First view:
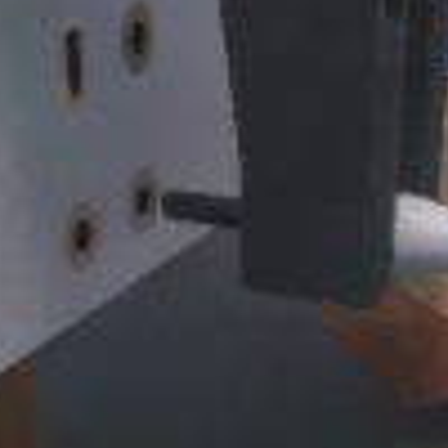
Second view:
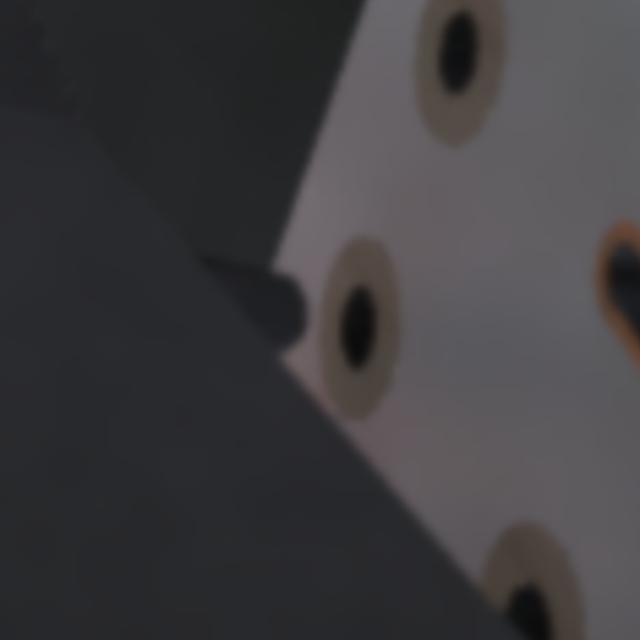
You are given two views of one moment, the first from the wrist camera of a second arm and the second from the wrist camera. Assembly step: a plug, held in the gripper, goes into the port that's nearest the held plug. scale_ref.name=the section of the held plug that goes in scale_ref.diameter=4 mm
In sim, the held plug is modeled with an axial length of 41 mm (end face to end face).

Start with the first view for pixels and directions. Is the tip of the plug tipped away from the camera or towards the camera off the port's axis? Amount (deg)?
0°

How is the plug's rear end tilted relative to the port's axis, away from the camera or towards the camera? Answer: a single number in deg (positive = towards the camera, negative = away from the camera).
0
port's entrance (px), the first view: (143, 200)
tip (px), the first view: (165, 203)
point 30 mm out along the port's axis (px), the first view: (353, 229)
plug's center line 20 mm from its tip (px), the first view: (304, 222)
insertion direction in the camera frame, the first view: [-0.89, -0.19, 0.42]
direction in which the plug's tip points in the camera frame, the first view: [-0.89, -0.20, 0.42]
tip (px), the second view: (297, 315)
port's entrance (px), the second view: (359, 327)
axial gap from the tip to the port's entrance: 0.0033 m
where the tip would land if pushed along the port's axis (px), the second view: (359, 327)
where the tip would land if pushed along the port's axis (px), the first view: (143, 200)
